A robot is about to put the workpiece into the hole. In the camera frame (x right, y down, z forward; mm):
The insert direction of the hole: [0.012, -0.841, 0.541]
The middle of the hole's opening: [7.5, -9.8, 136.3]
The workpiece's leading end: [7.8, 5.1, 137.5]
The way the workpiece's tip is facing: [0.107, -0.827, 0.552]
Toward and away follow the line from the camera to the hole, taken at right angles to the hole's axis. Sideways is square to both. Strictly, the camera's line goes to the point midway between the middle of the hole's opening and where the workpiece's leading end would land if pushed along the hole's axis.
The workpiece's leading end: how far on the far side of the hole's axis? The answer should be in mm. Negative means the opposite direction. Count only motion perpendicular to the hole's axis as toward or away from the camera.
9

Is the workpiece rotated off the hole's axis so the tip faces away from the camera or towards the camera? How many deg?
Away, 1°

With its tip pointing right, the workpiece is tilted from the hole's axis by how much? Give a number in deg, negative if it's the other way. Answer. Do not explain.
5
